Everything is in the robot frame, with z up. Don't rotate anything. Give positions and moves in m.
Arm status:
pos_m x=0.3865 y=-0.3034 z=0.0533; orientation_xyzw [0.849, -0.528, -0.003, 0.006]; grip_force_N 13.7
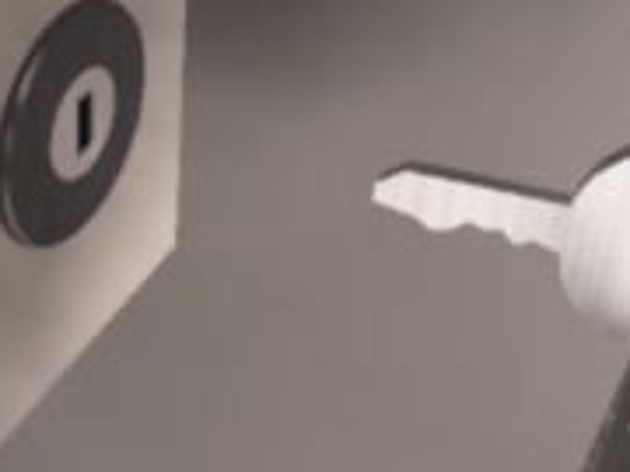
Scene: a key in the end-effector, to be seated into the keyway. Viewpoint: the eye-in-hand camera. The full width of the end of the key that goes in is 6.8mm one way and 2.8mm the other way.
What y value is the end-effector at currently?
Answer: -0.3034 m
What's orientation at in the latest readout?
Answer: [0.849, -0.528, -0.003, 0.006]
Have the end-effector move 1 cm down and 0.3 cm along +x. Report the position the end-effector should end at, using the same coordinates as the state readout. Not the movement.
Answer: x=0.3895 y=-0.3034 z=0.0433
